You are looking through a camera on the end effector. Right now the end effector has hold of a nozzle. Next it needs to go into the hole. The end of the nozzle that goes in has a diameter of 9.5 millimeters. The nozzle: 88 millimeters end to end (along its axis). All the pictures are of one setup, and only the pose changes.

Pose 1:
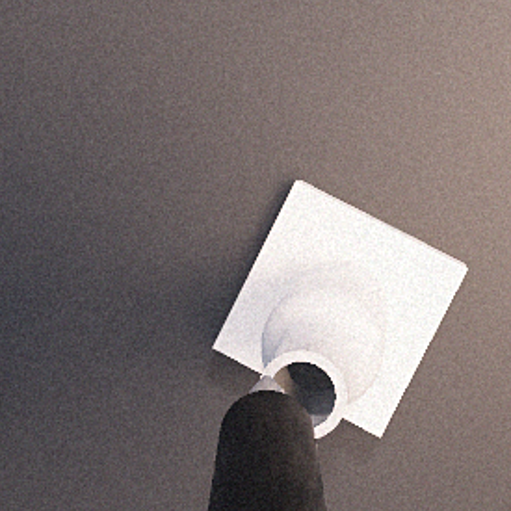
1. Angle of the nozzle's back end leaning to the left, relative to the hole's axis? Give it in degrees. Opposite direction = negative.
-8

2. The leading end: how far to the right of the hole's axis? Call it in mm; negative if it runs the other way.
-3

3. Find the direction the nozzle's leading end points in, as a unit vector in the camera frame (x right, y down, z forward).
[0.00, -0.04, 1.00]

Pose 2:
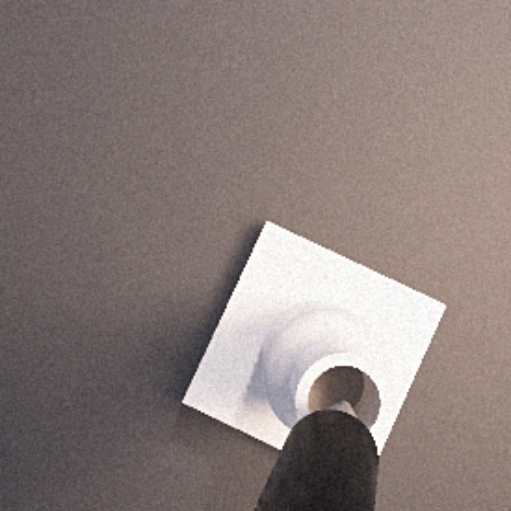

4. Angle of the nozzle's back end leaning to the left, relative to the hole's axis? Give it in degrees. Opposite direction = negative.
+8

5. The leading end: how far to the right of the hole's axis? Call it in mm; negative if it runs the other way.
0

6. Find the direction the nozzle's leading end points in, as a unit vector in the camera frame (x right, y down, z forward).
[0.14, 0.01, 0.99]

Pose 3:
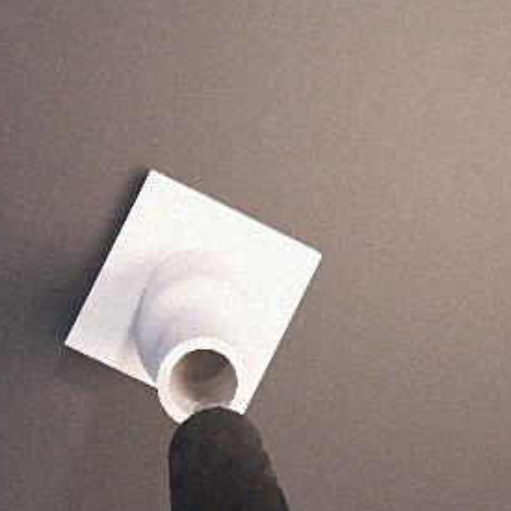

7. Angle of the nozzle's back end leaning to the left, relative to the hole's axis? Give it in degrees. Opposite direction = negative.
-1

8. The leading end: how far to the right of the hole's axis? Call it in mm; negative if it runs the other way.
0

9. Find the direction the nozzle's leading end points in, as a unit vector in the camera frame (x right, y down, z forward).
[-0.10, 0.01, 0.99]

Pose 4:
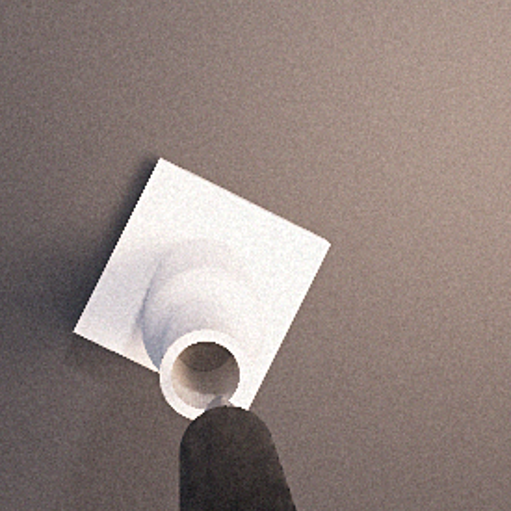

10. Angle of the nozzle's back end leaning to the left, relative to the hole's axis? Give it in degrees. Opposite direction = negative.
-1

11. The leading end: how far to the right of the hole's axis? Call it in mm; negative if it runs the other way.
+2

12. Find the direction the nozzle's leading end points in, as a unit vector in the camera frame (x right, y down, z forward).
[-0.08, 0.00, 1.00]

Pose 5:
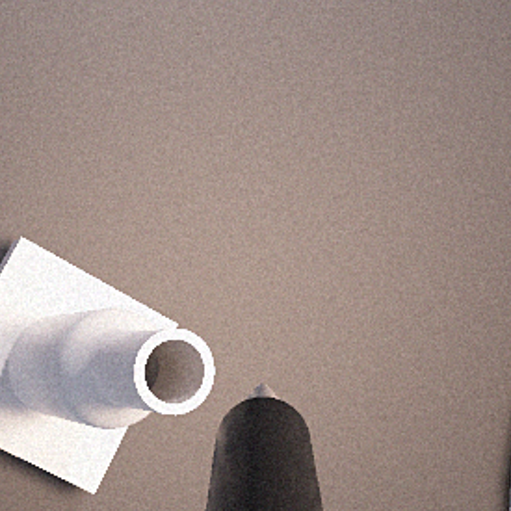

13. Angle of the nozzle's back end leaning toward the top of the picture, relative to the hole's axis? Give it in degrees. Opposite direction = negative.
-13

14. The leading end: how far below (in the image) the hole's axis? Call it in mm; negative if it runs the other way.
+2

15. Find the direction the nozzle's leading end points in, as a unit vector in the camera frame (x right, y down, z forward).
[0.00, -0.02, 1.00]
